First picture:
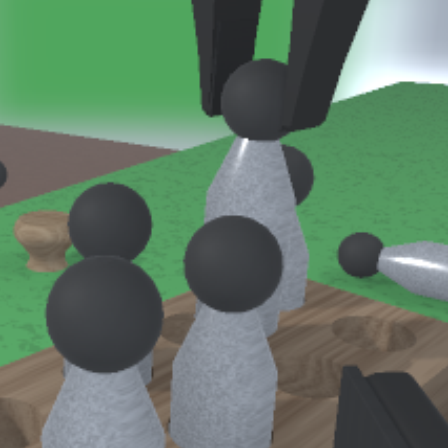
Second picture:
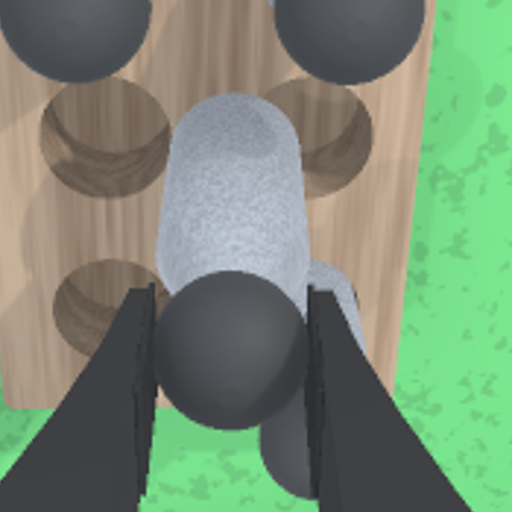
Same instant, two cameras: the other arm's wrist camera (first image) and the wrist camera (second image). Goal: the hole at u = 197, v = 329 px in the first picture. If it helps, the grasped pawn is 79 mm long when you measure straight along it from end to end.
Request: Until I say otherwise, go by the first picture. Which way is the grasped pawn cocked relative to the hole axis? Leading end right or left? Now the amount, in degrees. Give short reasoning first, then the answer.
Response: Leading end at (235, 322)
50 mm back along its center line: (254, 163)
If it were straight, that would be at (248, 162)
The difference has a component of 6.3 px right
At about 3.6 px/mm, that's 6.3 / 3.6 = 1.8 mm
Its rear end leans asin(1.8 / 50) = 2° that way, so its leading end points left
So: Left, 2°

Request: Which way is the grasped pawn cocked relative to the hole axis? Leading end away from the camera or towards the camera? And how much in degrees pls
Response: Away, 2°

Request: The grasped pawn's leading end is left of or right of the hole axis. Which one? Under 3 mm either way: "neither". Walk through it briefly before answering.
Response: Leading end at (235, 322), hole at (197, 329)
Gap along the axis ≈ 8.1 mm
Pushed straight in, it lands at (233, 345)
Its miss has a component of 37.1 px right
Scale that way ≈ 3.17 px/mm
Offset = 37.1 / 3.17 = 11.7 mm
So: Right

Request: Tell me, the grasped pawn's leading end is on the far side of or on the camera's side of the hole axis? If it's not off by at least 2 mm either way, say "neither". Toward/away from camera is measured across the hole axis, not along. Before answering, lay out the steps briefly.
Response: The first picture: leading end at (235, 322), hole at (197, 329)
The second picture: leading end at (234, 153), hole at (308, 139)
Let g be the gap along the axis, d the offset away from the first picture's camera, and s the offset to the right in the first picture
s ≈ 11.7 mm
In the first picture it looks 3.1 mm out along the axis: 0.9 g + 0.43 d - 0.01 s = 3.1
In the second picture it looks -0.7 mm out along the axis: 0.41 g + 0.85 d + 0.34 s = -0.7
Solving: g = 8.1 mm, d = -9.4 mm
So: Camera's side
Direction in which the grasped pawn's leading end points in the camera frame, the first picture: [-0.05, 0.93, 0.38]
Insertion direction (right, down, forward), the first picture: [-0.02, 0.94, 0.35]
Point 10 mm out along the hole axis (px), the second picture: (312, 160)
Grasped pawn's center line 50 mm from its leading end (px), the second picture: (232, 287)
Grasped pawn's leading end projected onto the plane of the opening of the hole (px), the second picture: (233, 136)
